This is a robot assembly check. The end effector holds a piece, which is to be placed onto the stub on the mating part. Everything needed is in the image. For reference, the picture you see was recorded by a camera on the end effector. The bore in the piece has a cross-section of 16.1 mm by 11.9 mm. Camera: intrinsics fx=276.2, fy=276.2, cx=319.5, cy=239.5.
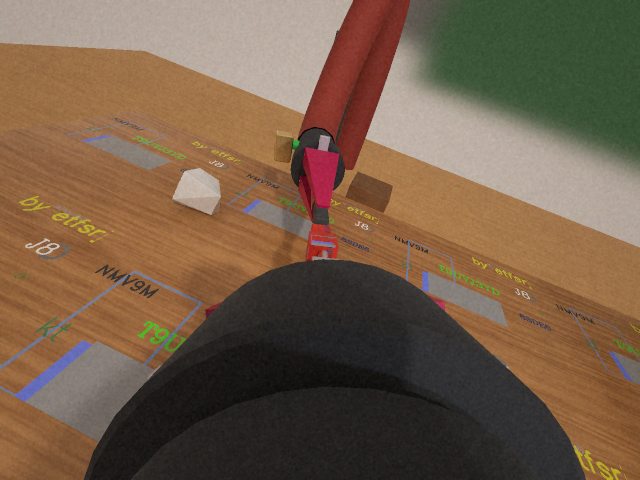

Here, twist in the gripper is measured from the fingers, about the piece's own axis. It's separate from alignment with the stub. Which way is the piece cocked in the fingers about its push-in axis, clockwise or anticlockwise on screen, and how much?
clockwise, 11°

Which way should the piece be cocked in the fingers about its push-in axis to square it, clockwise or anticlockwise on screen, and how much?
anticlockwise, 11°

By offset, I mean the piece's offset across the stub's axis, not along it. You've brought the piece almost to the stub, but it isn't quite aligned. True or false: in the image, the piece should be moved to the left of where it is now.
False

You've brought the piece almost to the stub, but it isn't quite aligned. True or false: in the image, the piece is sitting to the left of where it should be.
True

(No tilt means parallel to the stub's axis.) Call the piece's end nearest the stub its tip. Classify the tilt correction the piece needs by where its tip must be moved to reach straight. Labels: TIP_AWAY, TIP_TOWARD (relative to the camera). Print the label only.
TIP_TOWARD

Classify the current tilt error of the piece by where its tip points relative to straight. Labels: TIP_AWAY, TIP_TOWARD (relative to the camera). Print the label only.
TIP_AWAY

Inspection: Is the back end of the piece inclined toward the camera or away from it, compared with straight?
The back end is inclined 5° toward the camera.
